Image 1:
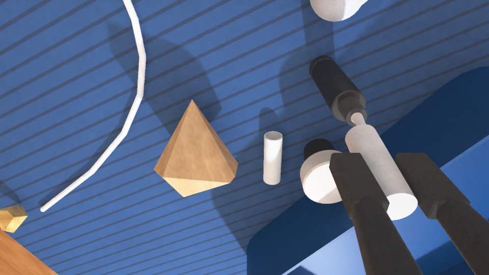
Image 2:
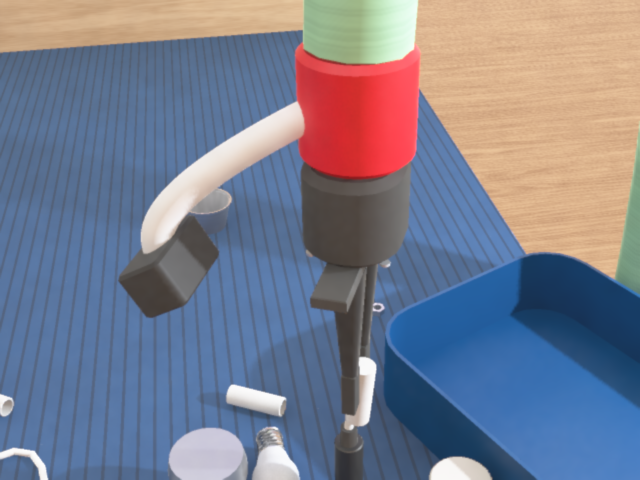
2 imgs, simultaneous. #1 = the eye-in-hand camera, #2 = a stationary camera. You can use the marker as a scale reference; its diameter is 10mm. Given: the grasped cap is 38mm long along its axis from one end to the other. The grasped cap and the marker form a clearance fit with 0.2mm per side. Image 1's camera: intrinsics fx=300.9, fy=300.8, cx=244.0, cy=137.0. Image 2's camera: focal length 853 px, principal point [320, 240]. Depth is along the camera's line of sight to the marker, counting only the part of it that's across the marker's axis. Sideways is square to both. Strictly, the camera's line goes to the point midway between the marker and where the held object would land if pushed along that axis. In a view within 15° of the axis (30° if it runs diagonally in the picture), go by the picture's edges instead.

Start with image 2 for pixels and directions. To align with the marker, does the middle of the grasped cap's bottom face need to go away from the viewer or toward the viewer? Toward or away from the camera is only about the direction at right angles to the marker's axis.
Away
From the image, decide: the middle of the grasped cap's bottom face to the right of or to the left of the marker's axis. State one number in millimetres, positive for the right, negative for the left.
+4.6
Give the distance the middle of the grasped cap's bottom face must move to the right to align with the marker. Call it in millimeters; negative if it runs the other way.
-4.6
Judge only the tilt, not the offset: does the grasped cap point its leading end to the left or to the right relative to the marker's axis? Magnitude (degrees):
Left, 5°
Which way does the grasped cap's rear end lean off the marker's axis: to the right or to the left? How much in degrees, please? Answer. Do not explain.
Right, 5°
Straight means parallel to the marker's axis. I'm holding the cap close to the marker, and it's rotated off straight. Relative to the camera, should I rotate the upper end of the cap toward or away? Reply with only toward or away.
away
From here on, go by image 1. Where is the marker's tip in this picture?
[362, 125]
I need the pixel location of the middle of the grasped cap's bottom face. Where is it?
[360, 136]
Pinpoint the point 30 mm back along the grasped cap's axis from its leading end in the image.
[386, 188]
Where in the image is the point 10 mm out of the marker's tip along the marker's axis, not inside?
[371, 138]
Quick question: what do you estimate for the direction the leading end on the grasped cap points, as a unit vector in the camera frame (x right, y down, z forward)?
[0.02, -0.59, 0.81]
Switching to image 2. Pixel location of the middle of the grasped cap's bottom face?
[357, 417]
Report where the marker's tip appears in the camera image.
[348, 416]
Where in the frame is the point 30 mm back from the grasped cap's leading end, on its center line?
[362, 377]
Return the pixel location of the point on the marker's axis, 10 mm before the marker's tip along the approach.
[348, 403]
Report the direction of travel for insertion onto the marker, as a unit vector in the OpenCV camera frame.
[0.02, 0.83, 0.55]
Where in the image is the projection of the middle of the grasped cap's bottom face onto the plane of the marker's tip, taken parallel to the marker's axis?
[357, 418]
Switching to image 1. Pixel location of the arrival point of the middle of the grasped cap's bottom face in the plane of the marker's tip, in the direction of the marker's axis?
[359, 135]
